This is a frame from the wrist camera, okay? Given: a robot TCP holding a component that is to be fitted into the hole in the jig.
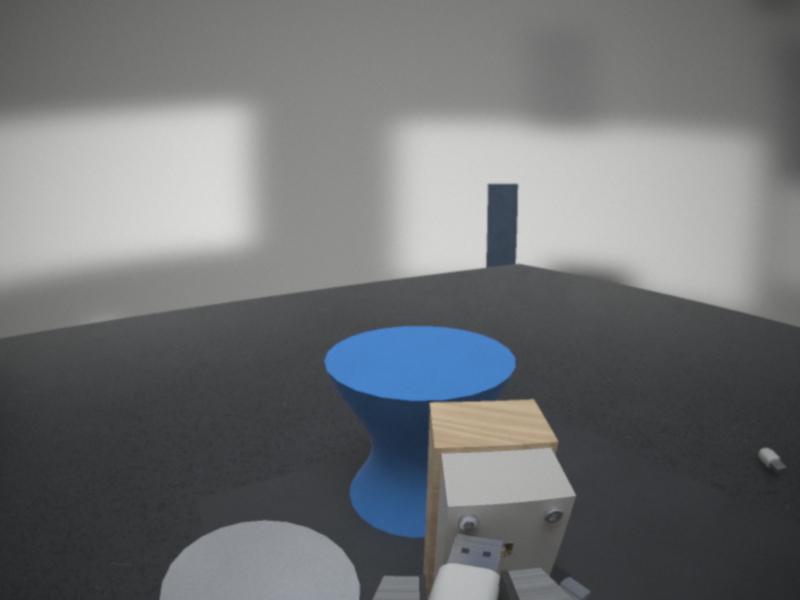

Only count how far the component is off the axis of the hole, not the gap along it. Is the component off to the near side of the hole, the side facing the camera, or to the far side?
near
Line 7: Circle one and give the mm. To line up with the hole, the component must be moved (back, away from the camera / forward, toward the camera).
Back, away from the camera, 9.9 mm
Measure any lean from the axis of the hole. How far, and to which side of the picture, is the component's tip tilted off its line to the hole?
17° to the right
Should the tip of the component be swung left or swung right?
It should be swung left.
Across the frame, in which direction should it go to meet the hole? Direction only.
right
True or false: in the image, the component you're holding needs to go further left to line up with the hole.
False
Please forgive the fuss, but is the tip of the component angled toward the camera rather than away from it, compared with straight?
No
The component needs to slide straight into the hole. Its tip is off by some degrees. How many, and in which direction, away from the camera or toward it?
6 degrees, away from the camera.
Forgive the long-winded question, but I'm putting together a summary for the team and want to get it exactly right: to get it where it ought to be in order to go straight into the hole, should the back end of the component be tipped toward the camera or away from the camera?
Away
